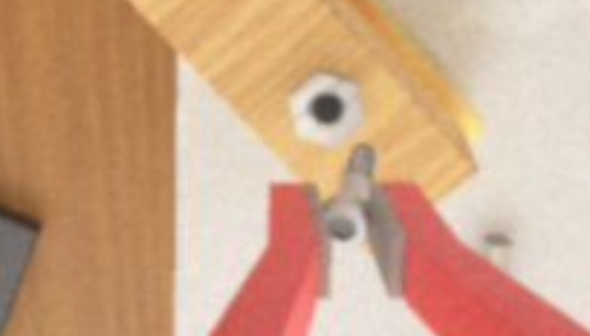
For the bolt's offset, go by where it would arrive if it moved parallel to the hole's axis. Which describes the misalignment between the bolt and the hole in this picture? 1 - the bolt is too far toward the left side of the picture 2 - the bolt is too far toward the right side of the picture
2
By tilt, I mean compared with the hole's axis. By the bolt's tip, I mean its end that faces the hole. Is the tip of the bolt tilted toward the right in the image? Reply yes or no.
yes
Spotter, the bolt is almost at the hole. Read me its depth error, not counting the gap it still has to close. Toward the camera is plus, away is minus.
-3.4 mm
